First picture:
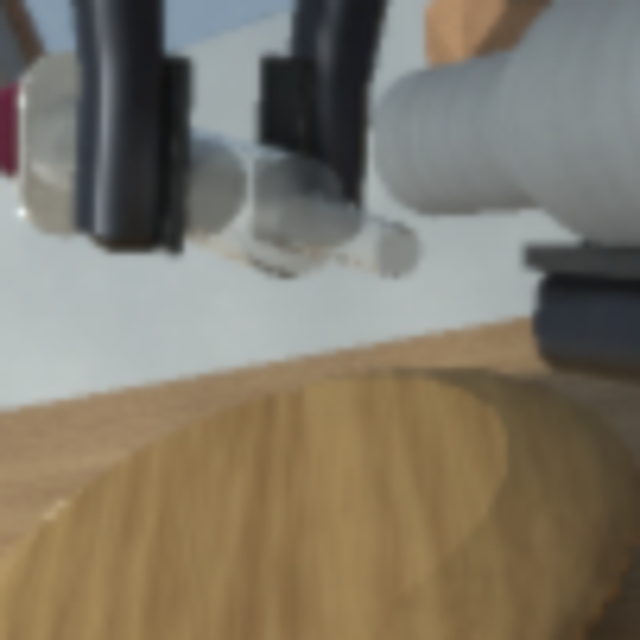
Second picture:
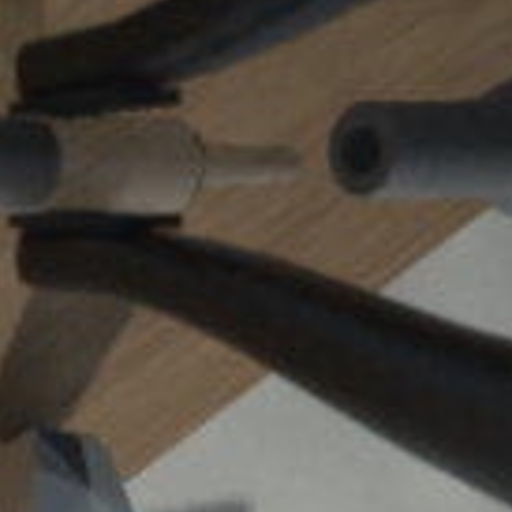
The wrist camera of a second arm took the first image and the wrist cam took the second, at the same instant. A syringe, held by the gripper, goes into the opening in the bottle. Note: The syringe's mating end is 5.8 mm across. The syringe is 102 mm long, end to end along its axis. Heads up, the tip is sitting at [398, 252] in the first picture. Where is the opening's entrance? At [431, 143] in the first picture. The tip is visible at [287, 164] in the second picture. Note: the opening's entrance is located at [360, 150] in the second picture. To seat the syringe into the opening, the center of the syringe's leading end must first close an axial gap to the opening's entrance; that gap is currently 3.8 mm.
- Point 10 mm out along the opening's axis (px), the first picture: [373, 151]
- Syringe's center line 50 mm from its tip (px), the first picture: [175, 178]
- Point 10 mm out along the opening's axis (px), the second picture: [293, 151]
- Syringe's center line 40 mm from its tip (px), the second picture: [50, 163]
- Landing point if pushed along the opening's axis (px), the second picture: [311, 164]
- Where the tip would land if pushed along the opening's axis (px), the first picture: [421, 250]
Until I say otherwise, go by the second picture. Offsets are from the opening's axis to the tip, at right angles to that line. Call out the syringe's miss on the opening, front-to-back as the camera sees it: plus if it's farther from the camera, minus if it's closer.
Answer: +9.3 mm
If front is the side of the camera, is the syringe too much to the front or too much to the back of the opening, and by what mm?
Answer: Too much to the back, 9.3 mm.
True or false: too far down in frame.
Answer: True
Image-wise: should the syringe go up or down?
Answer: Up
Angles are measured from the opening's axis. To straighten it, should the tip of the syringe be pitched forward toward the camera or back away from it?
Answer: The tip should be pitched forward toward the camera.
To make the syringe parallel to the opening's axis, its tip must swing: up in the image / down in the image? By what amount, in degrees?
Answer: Up, 1°
